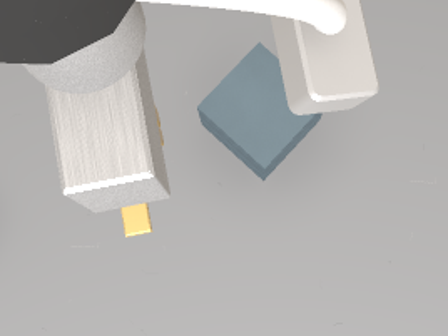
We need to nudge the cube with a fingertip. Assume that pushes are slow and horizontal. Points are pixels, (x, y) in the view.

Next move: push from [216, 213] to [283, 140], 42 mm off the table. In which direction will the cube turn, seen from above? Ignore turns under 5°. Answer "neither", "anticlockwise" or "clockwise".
anticlockwise
